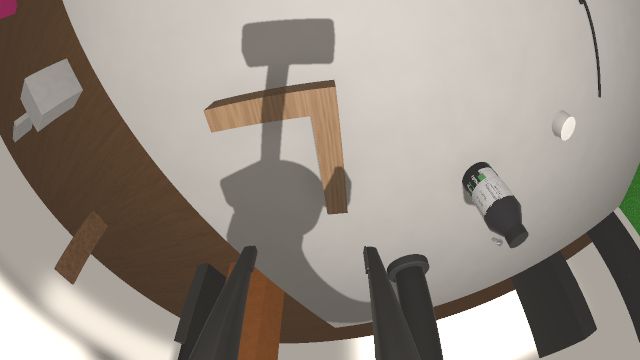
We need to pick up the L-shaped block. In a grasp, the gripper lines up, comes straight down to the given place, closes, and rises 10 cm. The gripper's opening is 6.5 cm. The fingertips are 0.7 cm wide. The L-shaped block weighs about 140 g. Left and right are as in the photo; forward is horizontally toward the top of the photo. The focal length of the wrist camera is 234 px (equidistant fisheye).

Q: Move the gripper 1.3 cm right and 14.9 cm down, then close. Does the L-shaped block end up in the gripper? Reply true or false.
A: true
